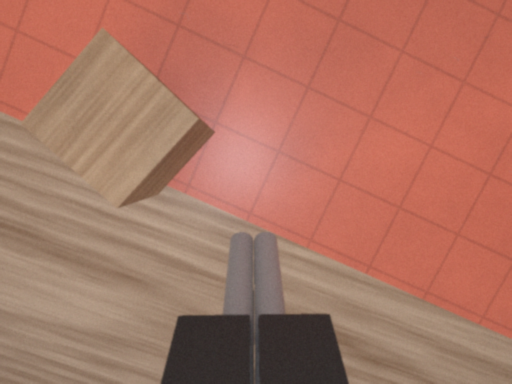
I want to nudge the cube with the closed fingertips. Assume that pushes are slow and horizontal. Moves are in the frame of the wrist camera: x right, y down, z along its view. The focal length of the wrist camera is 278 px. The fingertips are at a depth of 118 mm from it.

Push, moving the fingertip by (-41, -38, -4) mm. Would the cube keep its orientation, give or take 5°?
Yes
